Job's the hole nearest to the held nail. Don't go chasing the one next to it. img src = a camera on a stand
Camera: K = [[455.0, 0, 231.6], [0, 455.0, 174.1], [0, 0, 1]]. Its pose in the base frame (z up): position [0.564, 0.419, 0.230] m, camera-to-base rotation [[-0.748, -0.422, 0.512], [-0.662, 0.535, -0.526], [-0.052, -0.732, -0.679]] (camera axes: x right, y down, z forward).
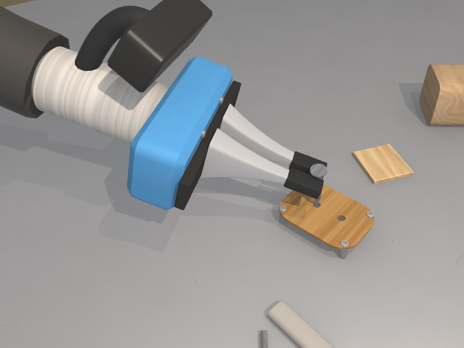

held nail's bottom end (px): (316, 203)
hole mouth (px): (316, 204)
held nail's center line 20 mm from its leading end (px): (317, 183)
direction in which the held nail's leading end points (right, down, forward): [0.11, 0.66, 0.75]
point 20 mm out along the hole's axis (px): (319, 182)
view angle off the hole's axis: 44 deg
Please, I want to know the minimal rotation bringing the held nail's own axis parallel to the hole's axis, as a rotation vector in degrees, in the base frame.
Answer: [7, 1, 0]
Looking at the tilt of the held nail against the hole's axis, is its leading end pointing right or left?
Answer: right
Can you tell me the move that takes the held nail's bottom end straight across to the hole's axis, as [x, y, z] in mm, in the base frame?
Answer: [0.0, 0.0, 0.0]
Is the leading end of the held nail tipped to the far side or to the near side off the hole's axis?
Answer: far side
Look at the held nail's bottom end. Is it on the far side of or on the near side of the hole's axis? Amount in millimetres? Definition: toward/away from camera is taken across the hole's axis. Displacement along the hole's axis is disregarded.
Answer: 0.0 mm
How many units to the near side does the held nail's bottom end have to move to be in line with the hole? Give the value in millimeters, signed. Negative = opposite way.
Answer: 0.0
